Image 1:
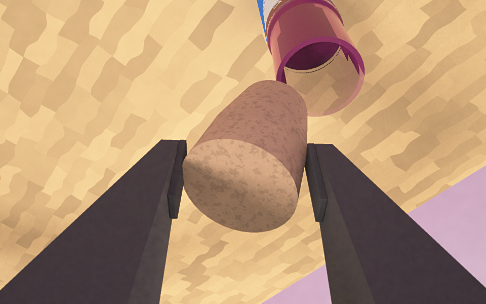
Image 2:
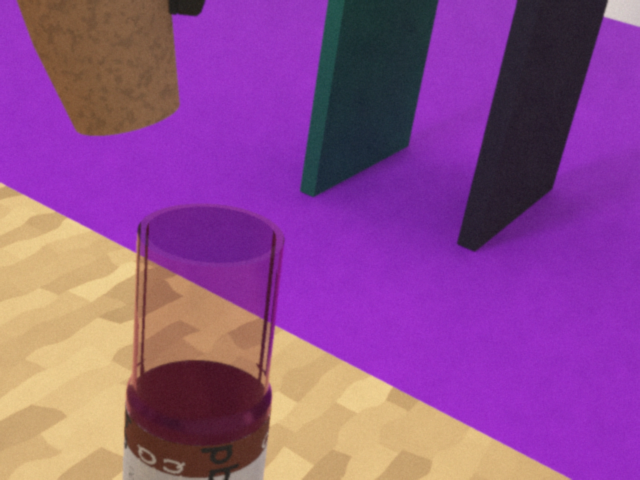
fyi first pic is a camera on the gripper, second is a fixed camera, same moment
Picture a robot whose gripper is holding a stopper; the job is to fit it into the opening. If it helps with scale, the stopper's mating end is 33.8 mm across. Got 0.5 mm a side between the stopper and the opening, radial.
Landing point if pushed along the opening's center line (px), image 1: (268, 76)
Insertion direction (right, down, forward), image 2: [-0.12, 0.90, 0.42]
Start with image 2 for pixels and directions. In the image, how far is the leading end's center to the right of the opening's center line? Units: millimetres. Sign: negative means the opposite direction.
-23.1
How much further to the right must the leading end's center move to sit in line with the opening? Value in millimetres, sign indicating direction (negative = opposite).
23.1
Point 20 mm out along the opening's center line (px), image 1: (327, 101)
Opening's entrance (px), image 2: (211, 233)
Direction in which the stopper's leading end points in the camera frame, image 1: [0.28, -0.58, 0.77]
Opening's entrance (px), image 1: (320, 79)
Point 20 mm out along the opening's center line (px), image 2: (216, 163)
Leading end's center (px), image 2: (127, 115)
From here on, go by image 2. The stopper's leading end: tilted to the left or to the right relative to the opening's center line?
Right
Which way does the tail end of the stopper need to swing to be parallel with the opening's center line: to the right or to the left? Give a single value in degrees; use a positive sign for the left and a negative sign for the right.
-16.6
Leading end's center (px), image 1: (272, 112)
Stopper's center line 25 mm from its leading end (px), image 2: (100, 17)
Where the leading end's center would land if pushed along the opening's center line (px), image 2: (124, 225)
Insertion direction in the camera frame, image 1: [0.00, -0.60, 0.80]
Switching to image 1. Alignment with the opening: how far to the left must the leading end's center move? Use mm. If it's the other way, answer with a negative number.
-21.8
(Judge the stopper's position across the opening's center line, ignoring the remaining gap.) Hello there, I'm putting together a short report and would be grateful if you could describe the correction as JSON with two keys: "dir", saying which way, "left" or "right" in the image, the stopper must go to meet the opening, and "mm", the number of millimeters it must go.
{"dir": "right", "mm": 21.8}
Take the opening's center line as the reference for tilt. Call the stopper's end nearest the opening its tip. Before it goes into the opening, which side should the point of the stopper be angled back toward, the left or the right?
It should be angled back toward the left.
